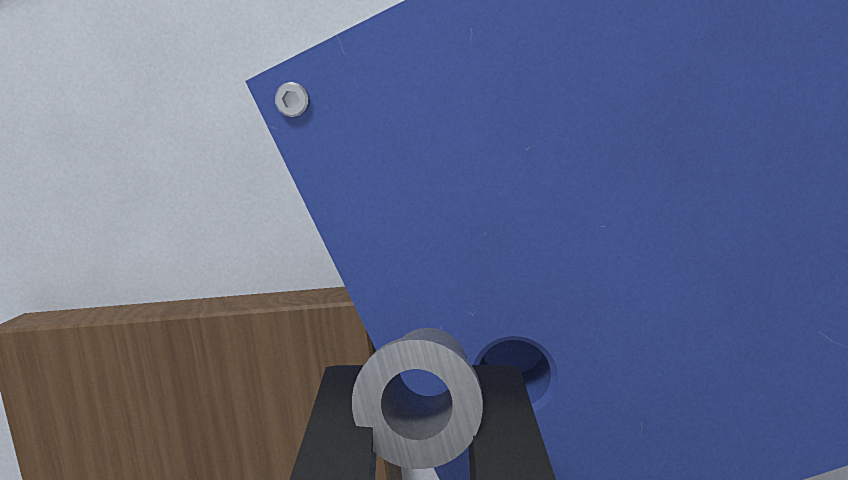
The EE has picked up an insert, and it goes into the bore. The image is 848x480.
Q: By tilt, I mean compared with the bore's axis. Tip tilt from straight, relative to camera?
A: 9° away from the camera.
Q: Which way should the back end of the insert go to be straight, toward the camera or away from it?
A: Away from the camera, by 9°.
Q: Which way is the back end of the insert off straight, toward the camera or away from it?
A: Toward the camera, by 9°.
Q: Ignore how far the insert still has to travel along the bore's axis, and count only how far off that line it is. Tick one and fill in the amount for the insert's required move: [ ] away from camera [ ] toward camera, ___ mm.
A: Away from camera, 4.8 mm
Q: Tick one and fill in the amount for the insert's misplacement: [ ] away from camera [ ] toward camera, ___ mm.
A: Toward camera, 4.8 mm
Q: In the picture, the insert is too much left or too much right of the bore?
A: Too much left
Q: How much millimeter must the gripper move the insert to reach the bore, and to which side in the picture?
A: 12.6 mm to the right
